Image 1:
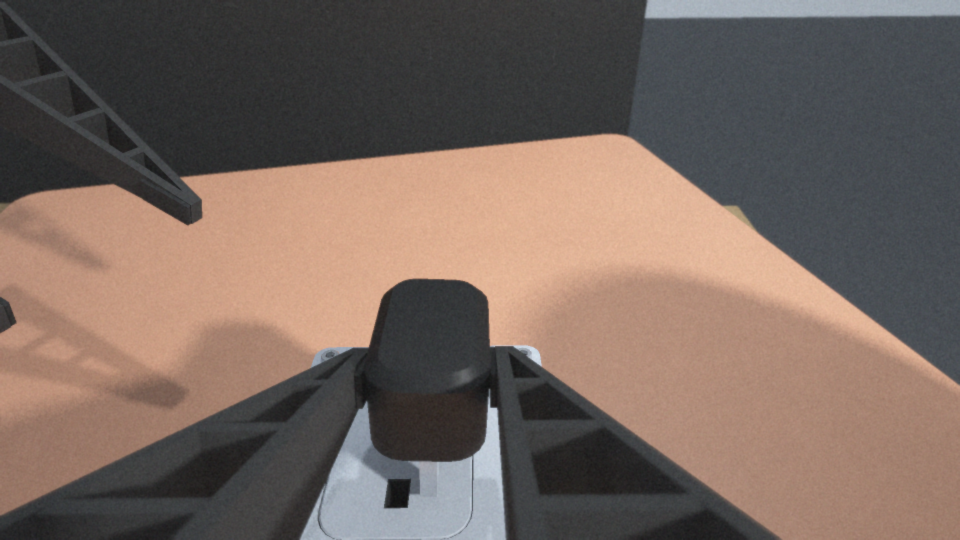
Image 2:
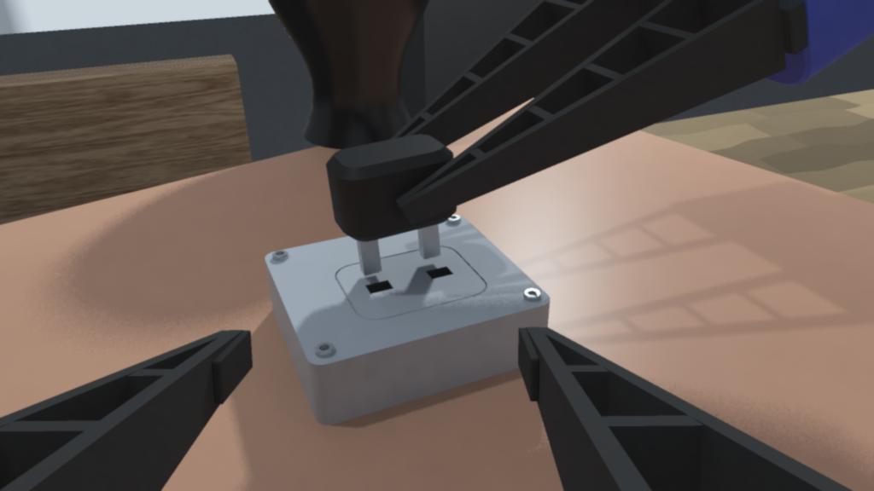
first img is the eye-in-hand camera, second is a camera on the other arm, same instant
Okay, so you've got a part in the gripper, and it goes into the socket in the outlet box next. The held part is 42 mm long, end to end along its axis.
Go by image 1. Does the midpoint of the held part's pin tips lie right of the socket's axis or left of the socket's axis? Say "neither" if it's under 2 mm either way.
right
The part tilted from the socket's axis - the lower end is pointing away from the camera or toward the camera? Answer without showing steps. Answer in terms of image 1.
toward
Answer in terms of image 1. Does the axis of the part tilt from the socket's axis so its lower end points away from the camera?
no
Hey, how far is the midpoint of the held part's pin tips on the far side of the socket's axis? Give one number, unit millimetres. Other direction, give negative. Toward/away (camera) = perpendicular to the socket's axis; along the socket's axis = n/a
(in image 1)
-1.4
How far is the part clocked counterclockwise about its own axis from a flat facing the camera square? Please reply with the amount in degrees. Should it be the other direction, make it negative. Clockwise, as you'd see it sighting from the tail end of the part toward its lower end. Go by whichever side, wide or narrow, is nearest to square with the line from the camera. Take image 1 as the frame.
-4
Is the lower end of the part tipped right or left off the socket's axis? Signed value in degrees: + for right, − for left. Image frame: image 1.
-3
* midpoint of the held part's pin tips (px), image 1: (432, 450)
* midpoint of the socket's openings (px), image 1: (402, 455)
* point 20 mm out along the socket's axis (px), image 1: (395, 402)
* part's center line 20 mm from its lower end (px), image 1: (432, 393)
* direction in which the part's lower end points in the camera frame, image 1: [-0.04, 0.85, 0.53]
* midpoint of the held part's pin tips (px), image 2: (401, 263)
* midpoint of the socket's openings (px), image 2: (409, 279)
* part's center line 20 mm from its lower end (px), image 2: (395, 211)
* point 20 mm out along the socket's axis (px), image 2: (407, 227)
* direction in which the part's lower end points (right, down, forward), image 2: [0.07, 0.89, 0.46]
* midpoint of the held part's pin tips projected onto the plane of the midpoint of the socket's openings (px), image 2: (401, 268)
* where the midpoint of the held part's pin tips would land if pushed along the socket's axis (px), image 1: (433, 455)
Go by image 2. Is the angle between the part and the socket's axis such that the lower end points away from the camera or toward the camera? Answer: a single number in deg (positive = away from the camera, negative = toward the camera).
-2
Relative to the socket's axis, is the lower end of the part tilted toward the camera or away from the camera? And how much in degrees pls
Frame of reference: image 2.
2° toward
